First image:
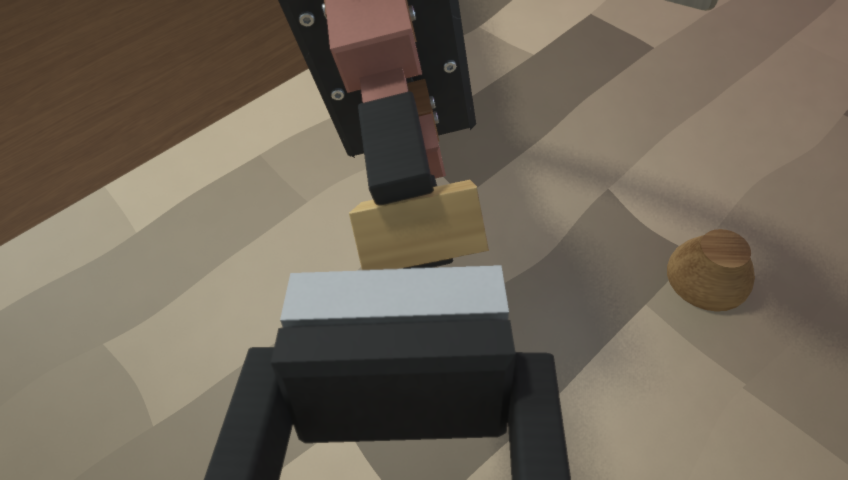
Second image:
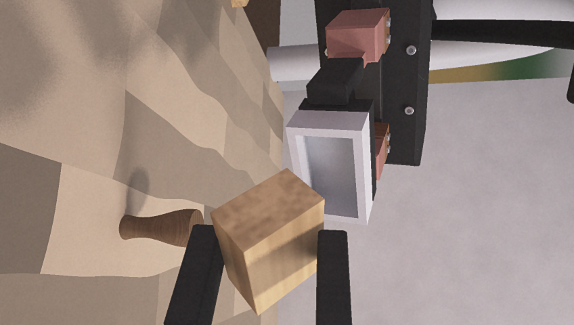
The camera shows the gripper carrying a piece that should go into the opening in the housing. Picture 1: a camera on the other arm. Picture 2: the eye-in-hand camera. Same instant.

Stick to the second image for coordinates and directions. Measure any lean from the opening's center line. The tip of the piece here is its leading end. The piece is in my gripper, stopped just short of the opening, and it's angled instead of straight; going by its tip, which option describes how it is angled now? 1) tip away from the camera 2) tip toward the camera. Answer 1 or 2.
2
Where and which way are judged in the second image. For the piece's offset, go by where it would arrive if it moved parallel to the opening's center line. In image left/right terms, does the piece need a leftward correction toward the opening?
No
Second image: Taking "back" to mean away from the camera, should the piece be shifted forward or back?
back
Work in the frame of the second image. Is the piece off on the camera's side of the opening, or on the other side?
the camera's side
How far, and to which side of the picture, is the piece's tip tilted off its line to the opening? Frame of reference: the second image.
30° to the right
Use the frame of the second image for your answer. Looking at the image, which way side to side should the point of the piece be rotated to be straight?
Left
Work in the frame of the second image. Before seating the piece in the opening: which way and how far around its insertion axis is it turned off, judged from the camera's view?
clockwise 10°
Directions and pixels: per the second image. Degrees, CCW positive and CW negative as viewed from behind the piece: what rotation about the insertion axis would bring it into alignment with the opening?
10°
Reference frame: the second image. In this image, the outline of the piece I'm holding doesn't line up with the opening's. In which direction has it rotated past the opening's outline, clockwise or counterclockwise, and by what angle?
Clockwise, 10°.
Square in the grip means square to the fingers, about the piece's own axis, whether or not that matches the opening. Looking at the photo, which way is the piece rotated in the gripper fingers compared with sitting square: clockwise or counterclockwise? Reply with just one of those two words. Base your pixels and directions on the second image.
counterclockwise
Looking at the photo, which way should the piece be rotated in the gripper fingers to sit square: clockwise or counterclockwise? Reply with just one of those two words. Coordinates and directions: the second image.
clockwise
